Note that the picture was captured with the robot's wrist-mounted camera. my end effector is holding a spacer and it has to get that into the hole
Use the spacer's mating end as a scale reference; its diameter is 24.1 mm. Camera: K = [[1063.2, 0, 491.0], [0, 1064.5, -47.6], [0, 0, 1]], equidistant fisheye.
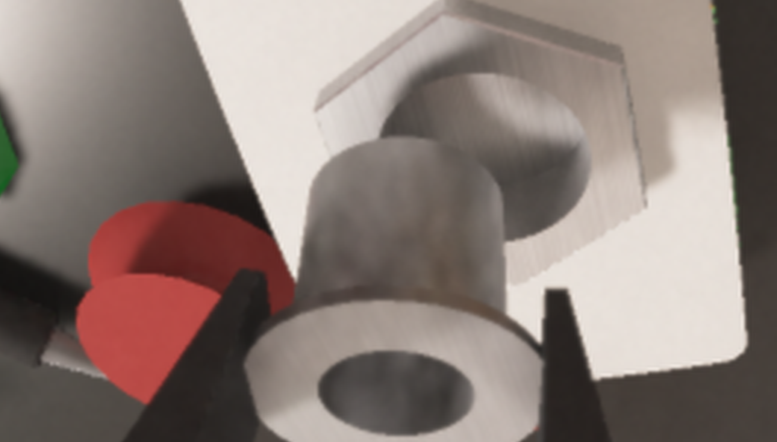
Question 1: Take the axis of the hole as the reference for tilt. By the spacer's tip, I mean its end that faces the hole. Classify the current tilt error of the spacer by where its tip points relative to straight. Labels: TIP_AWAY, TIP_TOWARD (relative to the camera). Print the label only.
TIP_TOWARD

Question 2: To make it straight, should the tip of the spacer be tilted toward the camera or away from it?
The tip should be tilted 5° away from the camera.

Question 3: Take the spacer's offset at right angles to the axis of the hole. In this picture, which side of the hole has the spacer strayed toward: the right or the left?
It has strayed toward the left.

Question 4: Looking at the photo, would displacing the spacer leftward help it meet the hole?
No

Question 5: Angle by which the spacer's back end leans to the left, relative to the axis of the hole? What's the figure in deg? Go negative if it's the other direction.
-5

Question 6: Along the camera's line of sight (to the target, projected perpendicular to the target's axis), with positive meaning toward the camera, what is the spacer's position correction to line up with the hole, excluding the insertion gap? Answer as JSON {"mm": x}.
{"mm": 2.2}

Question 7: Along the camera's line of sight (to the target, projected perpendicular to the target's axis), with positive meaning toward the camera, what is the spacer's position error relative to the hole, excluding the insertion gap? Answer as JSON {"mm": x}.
{"mm": -2.2}

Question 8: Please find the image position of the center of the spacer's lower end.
[405, 208]

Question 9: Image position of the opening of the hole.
[483, 163]

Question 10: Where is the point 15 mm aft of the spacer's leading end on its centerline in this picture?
[400, 303]

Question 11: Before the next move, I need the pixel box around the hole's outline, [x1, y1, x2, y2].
[377, 73, 591, 243]

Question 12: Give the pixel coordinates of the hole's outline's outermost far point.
[469, 242]

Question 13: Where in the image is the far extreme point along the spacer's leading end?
[397, 271]

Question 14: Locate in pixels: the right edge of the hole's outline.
[589, 178]

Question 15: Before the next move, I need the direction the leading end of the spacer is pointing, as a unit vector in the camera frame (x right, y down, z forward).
[-0.02, -0.54, 0.84]

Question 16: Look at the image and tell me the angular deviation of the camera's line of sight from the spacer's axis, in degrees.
46 degrees

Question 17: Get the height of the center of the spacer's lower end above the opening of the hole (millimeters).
8.5 mm

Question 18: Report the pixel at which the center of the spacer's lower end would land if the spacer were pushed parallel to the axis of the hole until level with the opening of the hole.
[413, 166]

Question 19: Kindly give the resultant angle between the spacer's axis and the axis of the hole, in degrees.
7 degrees
